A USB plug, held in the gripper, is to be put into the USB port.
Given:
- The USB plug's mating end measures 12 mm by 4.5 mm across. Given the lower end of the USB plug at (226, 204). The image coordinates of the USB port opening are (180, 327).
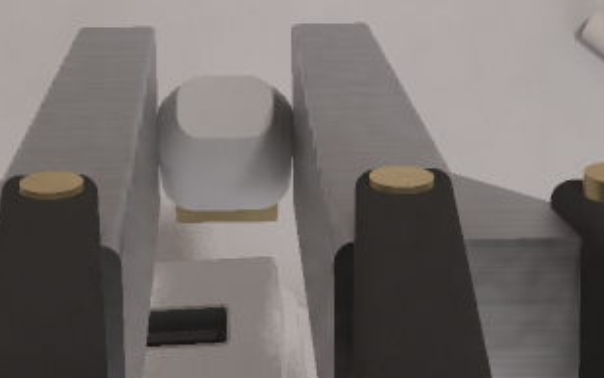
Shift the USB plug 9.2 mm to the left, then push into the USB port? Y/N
No. Tilt the USB plug's upper end 3° to the left and 10° further from the camera, pivoting on its lower end. Then make that move, and guide it straight in.
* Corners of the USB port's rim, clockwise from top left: (133, 311), (226, 306), (227, 342), (133, 347)
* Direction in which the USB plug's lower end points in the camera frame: [0.02, 0.51, 0.86]
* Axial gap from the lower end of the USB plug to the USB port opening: 30.0 mm
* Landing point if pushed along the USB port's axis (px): (247, 313)
